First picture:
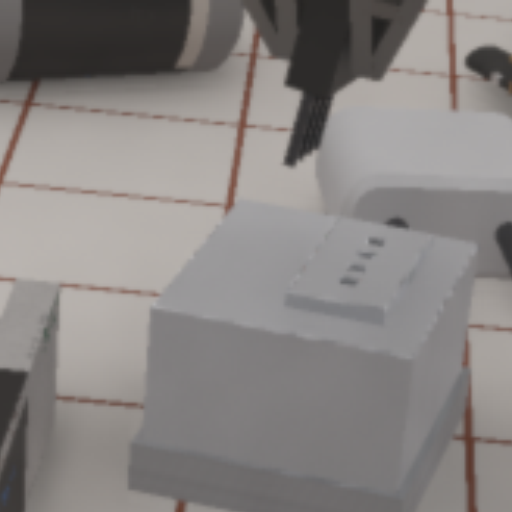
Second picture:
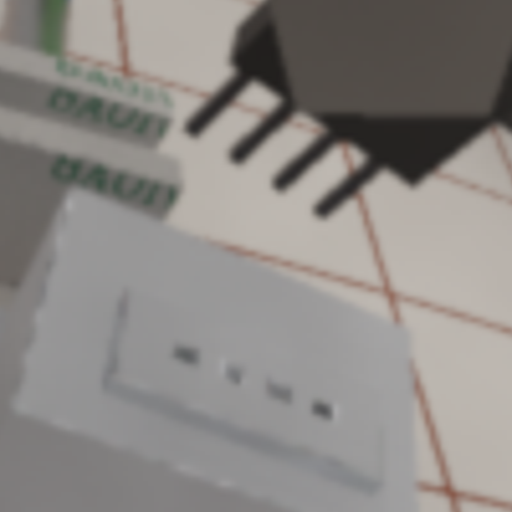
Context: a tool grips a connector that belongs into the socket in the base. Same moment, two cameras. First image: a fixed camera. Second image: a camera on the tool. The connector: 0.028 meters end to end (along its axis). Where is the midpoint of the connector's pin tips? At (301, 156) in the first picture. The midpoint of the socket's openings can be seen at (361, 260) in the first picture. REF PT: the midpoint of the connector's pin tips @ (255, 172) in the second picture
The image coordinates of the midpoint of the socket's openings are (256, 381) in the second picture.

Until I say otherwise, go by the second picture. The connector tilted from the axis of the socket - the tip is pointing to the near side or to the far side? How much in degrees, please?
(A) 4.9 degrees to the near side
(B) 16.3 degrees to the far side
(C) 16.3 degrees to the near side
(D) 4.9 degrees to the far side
D

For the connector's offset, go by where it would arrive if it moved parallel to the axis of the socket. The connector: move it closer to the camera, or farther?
Closer

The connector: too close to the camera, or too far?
Too far

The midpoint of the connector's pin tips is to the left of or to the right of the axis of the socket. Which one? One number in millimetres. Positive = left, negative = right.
11

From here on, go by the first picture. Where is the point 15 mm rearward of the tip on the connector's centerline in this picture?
(332, 45)

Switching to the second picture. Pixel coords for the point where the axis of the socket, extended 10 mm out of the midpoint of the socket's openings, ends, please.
(305, 310)

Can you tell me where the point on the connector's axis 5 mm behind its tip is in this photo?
(289, 141)

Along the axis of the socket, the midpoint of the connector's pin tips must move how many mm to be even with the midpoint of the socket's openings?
17 mm

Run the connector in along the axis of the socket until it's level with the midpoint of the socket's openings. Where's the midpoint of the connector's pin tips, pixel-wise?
(177, 298)

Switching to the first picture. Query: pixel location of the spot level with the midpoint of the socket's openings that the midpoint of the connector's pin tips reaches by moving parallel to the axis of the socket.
(289, 274)

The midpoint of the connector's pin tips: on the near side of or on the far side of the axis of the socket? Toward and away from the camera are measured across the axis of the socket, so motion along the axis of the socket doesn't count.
near side
